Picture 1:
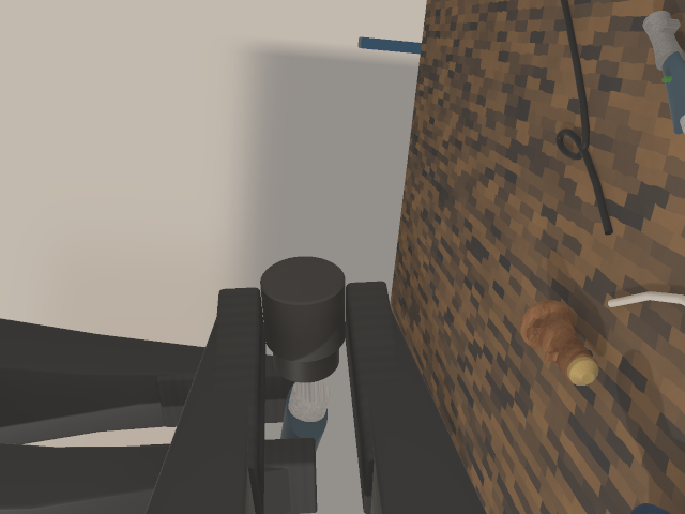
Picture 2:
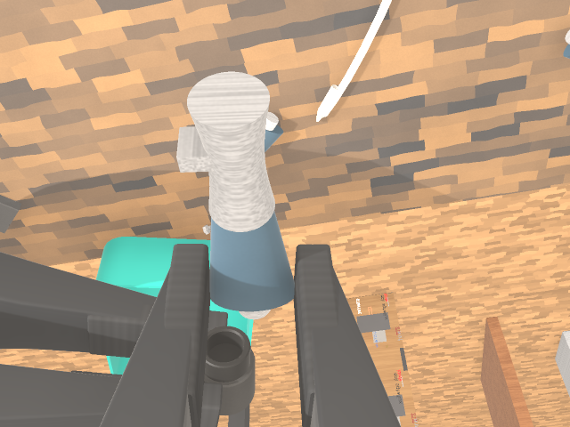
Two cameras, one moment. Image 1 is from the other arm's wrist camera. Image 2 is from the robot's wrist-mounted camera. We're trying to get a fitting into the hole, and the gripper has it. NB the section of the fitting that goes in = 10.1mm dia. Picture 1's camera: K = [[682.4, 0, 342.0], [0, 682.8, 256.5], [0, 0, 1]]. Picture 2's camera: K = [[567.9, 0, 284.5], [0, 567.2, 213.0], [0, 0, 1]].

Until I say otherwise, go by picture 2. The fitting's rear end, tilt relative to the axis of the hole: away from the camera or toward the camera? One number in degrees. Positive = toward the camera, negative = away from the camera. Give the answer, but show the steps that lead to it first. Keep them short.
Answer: If it were straight, the fitting would be seen about 41° from end-on
It's seen about 28° from end-on
Its rear end leans 41 - 28 = 13° toward the camera, so its tip points away from the camera
So: 13
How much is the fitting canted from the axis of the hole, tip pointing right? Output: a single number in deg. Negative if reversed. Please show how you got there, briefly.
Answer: Tip at (254, 304)
50 mm back along its center line: (240, 195)
If it were straight, that would be at (256, 158)
The difference has a component of 16.7 px left
At about 4.54 px/mm, that's 16.7 / 4.54 = 3.7 mm
Its rear end leans asin(3.7 / 50) = 4° that way, so its tip points right
So: 4
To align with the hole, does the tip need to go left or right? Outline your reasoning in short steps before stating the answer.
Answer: Tip at (254, 304), hole at (224, 345)
Gap along the axis ≈ 17.6 mm
Pushed straight in, it lands at (254, 342)
Its miss has a component of 29.7 px right
Scale that way ≈ 3.31 px/mm
Offset = 29.7 / 3.31 = 9.0 mm
So: Left
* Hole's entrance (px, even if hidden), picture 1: (306, 361)
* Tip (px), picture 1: (312, 389)
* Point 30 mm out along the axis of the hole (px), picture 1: (310, 448)
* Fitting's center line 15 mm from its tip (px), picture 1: (300, 432)
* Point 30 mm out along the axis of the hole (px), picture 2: (221, 276)
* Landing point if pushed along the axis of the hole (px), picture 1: (309, 337)
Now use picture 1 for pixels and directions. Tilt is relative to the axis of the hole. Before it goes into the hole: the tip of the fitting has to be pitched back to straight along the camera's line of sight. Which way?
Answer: Toward the lens
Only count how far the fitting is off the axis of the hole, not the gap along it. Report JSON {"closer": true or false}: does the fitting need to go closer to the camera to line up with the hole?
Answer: {"closer": true}
